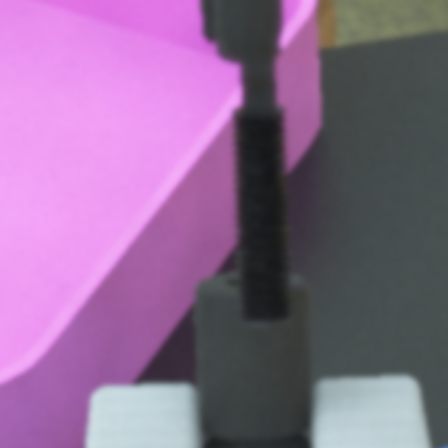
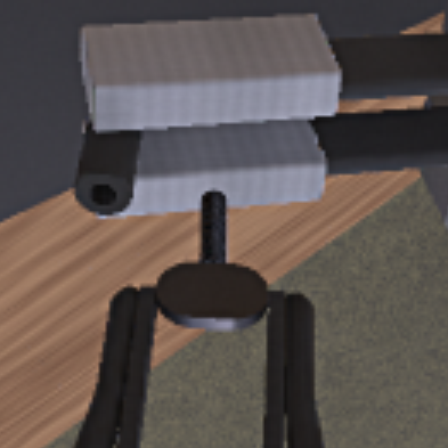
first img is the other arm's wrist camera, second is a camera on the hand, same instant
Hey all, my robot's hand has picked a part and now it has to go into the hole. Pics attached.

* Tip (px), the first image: [265, 320]
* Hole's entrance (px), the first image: [251, 281]
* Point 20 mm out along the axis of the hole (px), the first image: [241, 23]
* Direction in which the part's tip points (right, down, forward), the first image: [0.04, 0.98, 0.22]
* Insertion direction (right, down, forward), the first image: [0.04, 0.98, 0.18]
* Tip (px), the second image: [213, 199]
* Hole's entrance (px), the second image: [102, 194]
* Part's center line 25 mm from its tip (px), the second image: [211, 320]
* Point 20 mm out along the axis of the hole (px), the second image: [86, 289]
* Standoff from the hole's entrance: 0.2 mm
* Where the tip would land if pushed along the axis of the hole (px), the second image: [214, 198]
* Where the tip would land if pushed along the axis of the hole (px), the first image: [265, 323]

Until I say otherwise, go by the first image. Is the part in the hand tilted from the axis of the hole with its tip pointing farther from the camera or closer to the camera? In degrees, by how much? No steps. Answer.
Farther, 2°

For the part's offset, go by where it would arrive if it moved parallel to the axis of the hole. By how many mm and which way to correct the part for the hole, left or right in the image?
0.9 mm left

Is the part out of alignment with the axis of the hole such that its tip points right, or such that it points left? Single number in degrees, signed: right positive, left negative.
0

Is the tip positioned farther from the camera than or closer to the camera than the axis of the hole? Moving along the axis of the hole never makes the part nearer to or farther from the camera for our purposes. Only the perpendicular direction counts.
Closer

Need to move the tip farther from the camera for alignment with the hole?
Yes
